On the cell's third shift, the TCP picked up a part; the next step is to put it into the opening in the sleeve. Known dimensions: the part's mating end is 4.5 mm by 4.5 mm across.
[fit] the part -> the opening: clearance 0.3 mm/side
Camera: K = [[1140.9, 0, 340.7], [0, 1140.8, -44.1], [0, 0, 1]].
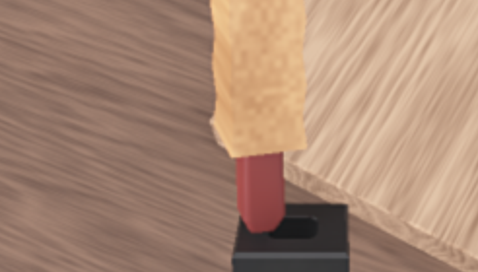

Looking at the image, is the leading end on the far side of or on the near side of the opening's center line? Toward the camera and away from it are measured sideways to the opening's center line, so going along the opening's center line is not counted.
Near side
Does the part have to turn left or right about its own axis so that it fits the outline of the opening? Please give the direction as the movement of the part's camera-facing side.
Left
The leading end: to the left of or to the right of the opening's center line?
Left
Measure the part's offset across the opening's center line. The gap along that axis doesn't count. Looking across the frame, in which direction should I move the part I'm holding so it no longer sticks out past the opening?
To the right.
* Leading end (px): (260, 225)
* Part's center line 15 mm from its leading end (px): (258, 94)
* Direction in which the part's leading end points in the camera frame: [0.00, 0.97, 0.24]
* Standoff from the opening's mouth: 0.6 mm
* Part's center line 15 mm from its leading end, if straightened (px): (258, 94)
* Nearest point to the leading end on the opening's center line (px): (292, 221)
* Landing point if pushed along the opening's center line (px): (261, 230)
